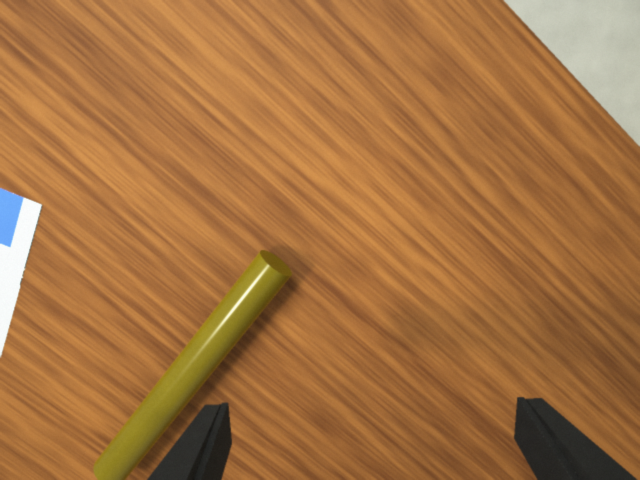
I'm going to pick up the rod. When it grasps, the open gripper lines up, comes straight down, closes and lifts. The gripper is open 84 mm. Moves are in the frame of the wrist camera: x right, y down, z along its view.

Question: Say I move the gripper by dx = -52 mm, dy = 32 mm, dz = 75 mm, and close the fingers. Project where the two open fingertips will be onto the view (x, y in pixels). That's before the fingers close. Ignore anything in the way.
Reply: (146, 430) and (332, 427)

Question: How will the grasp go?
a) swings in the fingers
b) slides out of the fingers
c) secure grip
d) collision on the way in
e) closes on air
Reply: d
